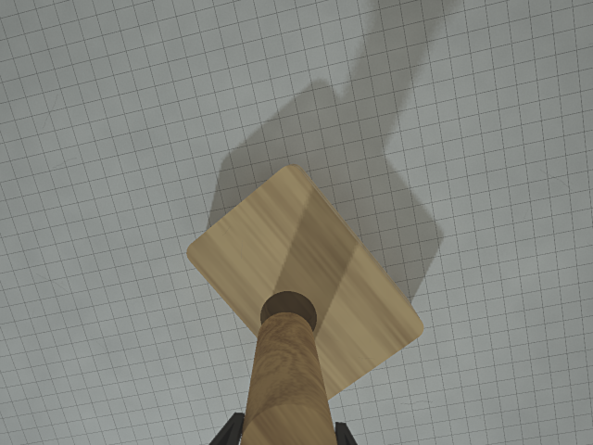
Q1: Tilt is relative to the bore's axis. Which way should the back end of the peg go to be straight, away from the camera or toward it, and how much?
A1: Away from the camera, 6 degrees.
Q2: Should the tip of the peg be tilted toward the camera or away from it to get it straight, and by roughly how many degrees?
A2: Toward the camera, 6°
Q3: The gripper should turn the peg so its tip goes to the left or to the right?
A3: So the tip goes to the right.
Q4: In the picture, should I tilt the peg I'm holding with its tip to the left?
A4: No
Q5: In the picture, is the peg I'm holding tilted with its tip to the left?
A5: Yes
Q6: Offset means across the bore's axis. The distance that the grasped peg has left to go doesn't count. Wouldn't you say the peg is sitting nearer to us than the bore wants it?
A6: No
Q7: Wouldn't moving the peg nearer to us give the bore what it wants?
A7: Yes
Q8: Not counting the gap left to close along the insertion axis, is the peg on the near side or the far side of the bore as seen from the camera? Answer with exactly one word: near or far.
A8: far
